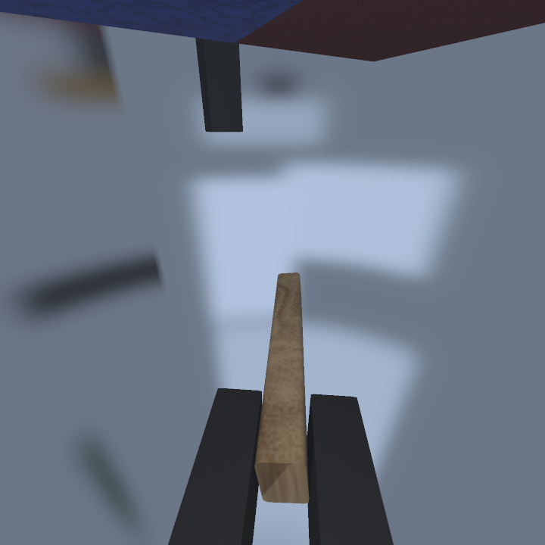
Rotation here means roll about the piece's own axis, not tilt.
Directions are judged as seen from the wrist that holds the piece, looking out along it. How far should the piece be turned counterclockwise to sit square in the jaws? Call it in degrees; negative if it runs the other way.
-6
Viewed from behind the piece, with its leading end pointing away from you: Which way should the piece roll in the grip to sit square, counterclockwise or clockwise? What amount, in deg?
clockwise, 6°
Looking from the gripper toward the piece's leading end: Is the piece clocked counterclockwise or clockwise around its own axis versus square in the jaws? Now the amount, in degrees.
counterclockwise, 6°
